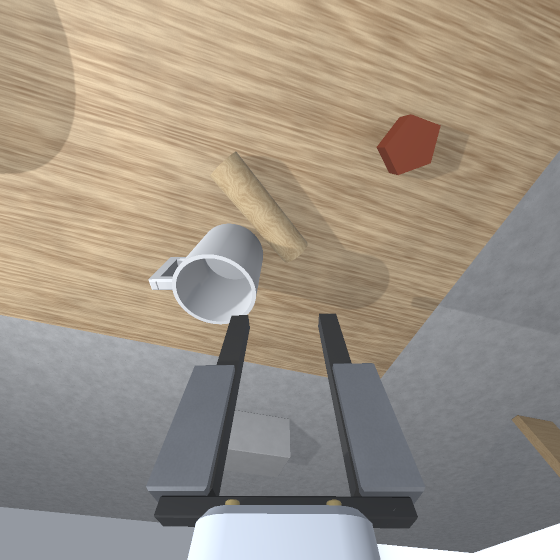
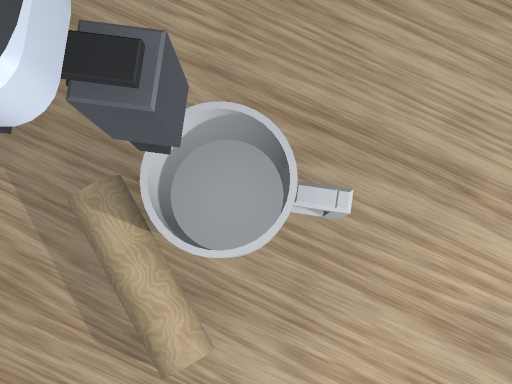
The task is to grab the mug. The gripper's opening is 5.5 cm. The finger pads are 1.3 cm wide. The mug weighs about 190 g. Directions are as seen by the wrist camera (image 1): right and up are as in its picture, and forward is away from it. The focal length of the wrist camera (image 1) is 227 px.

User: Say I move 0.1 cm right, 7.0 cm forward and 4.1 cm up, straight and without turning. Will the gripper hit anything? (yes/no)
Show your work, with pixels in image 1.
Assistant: Path of the gripper's tip: (283, 319) to (283, 271)
Height above the table: 10.7 cm to 2.6 cm
After 2.5 cm, a finger hits the mug at (251, 302).
Answer: yes
